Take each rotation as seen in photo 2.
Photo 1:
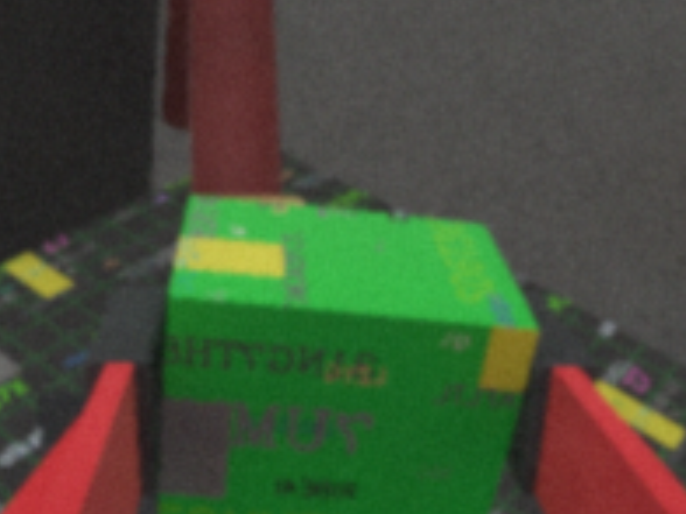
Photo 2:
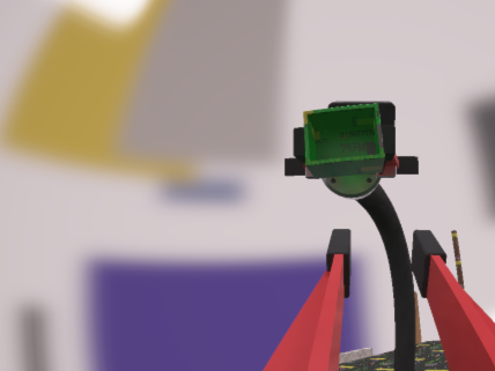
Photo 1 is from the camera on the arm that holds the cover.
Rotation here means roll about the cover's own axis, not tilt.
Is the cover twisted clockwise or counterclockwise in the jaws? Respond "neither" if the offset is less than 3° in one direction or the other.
Counterclockwise
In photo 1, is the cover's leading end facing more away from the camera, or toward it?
Away
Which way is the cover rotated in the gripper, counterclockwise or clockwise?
Counterclockwise
